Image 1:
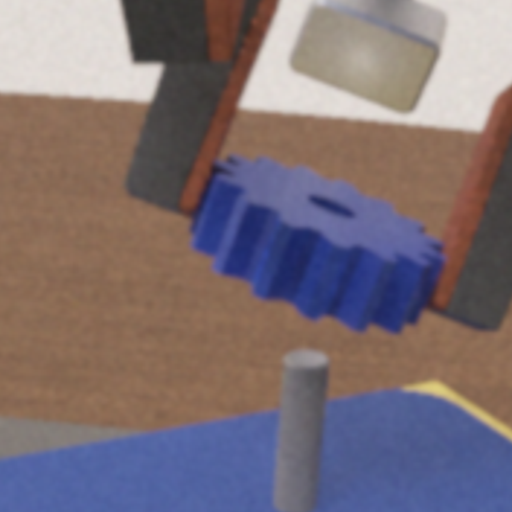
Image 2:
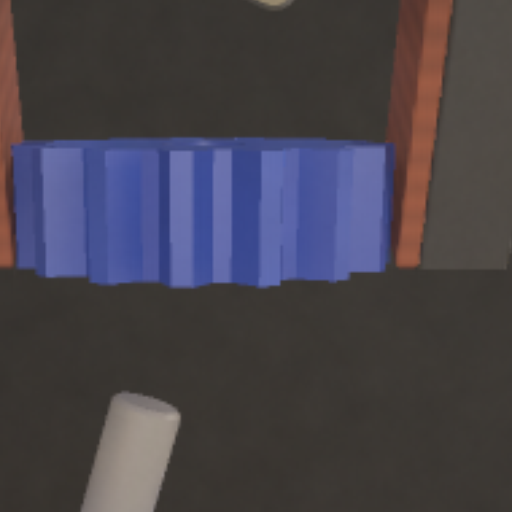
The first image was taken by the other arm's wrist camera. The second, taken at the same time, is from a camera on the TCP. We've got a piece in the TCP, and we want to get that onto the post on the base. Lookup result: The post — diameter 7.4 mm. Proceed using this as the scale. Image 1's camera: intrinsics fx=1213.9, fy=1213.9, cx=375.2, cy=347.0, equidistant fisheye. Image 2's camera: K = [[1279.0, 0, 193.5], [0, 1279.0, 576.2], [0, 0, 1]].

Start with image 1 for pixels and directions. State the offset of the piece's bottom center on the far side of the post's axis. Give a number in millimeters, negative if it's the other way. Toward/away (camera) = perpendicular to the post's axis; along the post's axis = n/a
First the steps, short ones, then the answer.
Image 1: bottom at [304, 273], post at [307, 358]
Image 2: bottom at [203, 261], post at [147, 402]
Let g be the gap along the axis, d the offset away from image 1's camera, and s the offset to the right in image 1
s ≈ -1.6 mm
In image 1 it looks 12.7 mm out along the axis: 0.92 g + 0.39 d = 12.7
In image 2 it looks 15.2 mm out along the axis: 0.98 g - 0.2 d - 0.01 s = 15.2
Solving: g = 14.9 mm, d = -2.7 mm
Answer: -2.7
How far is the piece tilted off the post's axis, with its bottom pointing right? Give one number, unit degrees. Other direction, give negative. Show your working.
Bottom at [304, 273]
10 mm back along its center line: [328, 214]
If it were straight, that would be at [309, 210]
The difference has a component of 19.0 px right
At about 6.7 px/mm, that's 19.0 / 6.7 = 2.8 mm
Its back end leans asin(2.8 / 10) = 16° that way, so its bottom points left
Answer: -16
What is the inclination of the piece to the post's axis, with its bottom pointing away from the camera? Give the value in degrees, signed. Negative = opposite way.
-1
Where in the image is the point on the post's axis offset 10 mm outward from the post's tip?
[312, 299]
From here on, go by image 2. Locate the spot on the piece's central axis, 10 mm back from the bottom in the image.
[203, 158]
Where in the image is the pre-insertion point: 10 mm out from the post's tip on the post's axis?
[174, 308]
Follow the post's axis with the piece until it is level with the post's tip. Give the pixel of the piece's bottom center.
[162, 401]
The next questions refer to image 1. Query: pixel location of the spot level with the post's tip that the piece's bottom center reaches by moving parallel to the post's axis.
[296, 364]
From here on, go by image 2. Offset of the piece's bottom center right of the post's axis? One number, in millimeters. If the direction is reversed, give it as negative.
1.4
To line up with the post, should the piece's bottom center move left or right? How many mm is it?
Left, 1.4 mm
